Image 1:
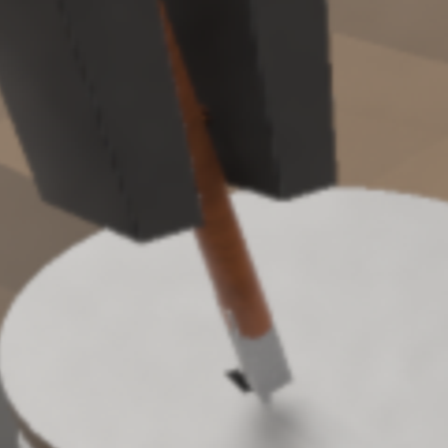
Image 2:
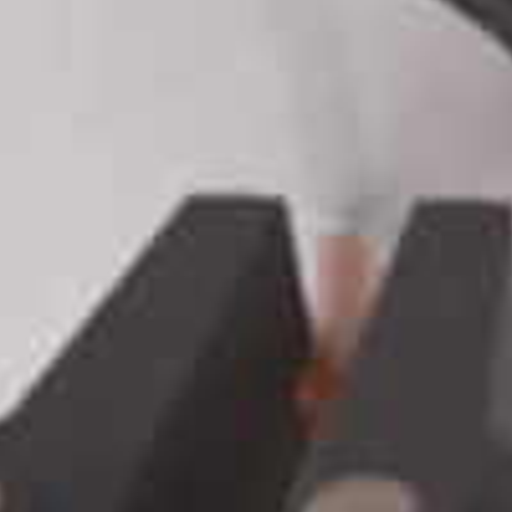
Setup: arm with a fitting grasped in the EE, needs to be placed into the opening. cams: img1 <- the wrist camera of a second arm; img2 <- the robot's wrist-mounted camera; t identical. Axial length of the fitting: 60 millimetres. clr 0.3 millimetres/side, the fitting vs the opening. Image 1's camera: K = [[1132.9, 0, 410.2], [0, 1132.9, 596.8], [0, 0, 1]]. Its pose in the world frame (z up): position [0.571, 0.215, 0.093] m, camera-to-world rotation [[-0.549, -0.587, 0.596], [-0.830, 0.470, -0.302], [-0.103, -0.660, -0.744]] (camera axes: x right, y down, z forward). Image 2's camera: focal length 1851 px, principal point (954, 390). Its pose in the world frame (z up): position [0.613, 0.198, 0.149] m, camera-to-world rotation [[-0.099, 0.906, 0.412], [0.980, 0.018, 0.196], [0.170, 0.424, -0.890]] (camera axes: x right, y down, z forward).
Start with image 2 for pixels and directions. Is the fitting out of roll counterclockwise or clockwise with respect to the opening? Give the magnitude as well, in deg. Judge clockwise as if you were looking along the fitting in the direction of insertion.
4° clockwise
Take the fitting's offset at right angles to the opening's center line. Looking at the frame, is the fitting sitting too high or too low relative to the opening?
Too high
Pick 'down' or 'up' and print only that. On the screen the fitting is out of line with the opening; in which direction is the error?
up
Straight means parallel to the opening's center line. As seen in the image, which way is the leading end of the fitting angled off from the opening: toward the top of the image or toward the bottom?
bottom
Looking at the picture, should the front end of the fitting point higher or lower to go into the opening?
higher
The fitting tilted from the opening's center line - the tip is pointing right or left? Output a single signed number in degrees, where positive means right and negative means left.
-15
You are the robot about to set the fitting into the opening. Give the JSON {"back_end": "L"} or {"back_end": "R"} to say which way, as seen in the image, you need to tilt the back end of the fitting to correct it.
{"back_end": "L"}
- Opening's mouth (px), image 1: (254, 376)
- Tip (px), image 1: (272, 385)
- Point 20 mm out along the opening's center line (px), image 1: (237, 195)
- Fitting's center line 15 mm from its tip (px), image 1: (231, 271)
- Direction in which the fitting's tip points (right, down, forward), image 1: [0.15, 0.55, 0.82]
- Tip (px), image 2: (346, 244)
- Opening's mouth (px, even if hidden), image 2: (353, 297)
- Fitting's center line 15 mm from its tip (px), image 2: (346, 309)
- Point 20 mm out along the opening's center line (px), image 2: (267, 416)
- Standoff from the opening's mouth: 0.2 cm
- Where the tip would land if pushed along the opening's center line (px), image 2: (352, 236)
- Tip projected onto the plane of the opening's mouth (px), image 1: (273, 398)
